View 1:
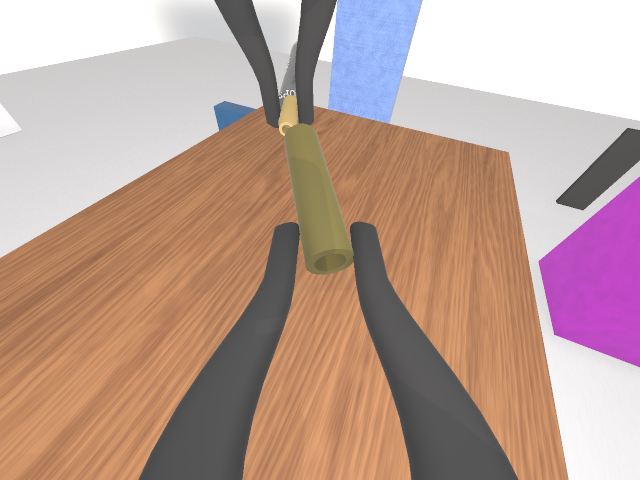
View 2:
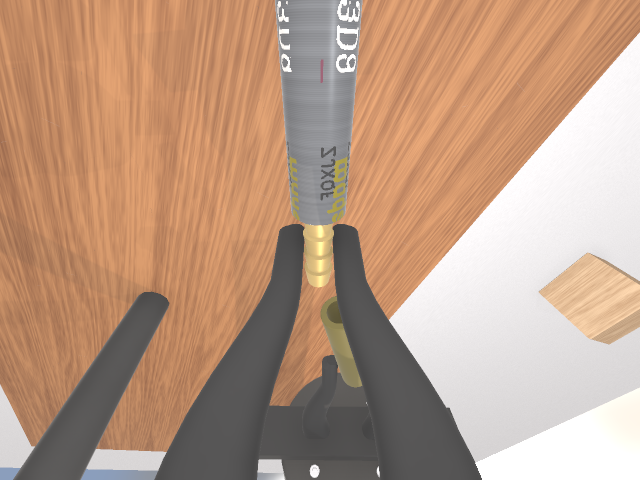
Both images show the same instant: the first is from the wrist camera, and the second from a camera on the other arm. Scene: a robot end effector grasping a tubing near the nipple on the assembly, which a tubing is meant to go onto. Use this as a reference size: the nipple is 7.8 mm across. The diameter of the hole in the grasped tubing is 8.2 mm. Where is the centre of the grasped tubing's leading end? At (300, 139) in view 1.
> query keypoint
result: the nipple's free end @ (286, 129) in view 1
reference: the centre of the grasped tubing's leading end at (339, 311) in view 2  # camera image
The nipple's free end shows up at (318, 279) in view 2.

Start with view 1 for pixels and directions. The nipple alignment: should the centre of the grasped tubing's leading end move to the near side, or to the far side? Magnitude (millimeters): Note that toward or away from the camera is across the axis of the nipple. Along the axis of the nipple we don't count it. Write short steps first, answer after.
View 1: leading end at (300, 139), nipple at (286, 129)
View 2: leading end at (339, 311), nipple at (318, 279)
Let g be the gap along the axis, d the offset away from view 1's camera, and s the offset to the right in view 1
s ≈ 5.9 mm
In view 1 it looks 1.9 mm out along the axis: 0.47 g + 0.88 d - 0.05 s = 1.9
In view 2 it looks 10.0 mm out along the axis: 0.68 g - 0.71 d - 0.17 s = 10.0
Solving: g = 12.1 mm, d = -3.9 mm
So: Far side, 3.9 mm
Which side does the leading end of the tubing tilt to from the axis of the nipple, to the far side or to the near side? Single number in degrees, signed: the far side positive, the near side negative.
-2
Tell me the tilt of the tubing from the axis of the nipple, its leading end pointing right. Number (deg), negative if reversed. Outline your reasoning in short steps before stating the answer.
Leading end at (300, 139)
50 mm back along its center line: (328, 256)
If it were straight, that would be at (288, 250)
The difference has a component of 41.7 px right
At about 4.07 px/mm, that's 41.7 / 4.07 = 10.2 mm
Its rear end leans asin(10.2 / 50) = 12° that way, so its leading end points left
So: -12
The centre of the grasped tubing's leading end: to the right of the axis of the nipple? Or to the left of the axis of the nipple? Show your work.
Leading end at (300, 139), nipple at (286, 129)
Gap along the axis ≈ 12.1 mm
Pushed straight on, it lands at (302, 123)
Its miss has a component of 15.0 px right
Scale that way ≈ 2.55 px/mm
Offset = 15.0 / 2.55 = 5.9 mm
So: Right
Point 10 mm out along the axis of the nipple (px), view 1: (284, 142)
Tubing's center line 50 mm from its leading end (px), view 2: (354, 370)
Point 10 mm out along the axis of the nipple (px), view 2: (318, 300)
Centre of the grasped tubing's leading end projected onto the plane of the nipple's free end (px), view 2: (341, 285)
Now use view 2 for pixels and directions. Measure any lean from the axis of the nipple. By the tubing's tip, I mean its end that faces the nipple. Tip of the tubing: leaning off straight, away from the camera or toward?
Toward
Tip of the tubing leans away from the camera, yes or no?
No
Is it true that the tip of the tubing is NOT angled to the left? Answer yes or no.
no
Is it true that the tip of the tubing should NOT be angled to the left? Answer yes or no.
yes
